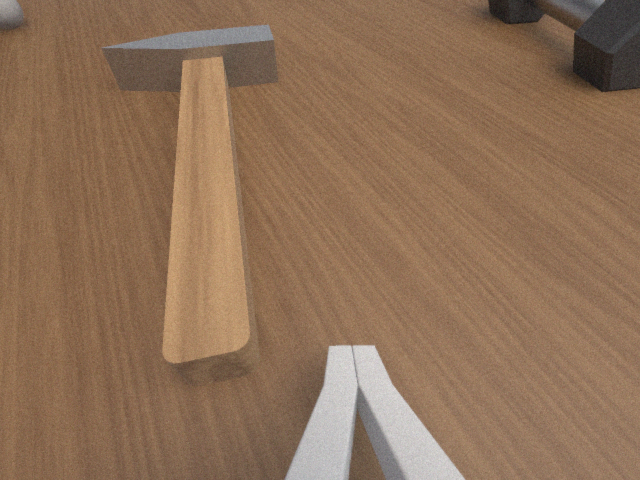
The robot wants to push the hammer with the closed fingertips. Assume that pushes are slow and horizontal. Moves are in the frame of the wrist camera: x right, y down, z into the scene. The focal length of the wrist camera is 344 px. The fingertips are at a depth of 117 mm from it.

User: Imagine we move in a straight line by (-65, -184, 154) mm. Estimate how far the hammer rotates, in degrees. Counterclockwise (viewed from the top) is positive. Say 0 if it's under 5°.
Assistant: 16
